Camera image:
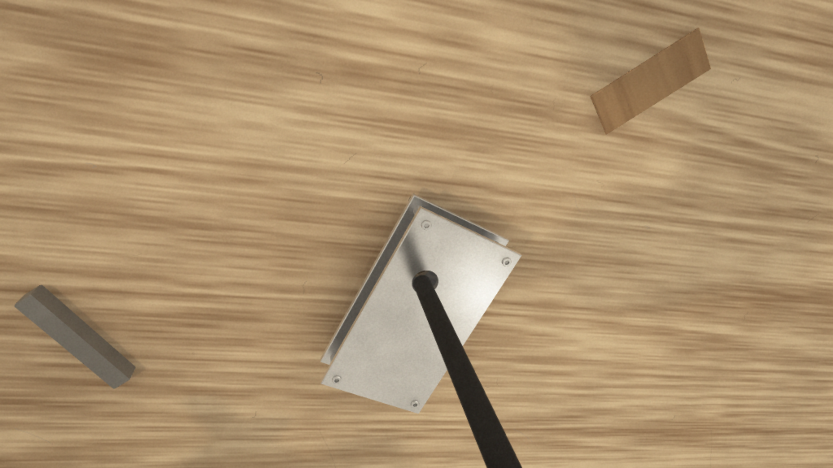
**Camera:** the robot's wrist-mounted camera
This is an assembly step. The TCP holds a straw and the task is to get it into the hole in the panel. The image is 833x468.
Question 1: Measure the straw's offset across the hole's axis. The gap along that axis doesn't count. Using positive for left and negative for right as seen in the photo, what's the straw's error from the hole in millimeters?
+1.5 mm
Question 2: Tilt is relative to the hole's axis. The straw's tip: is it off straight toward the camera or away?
Away, by 5°.
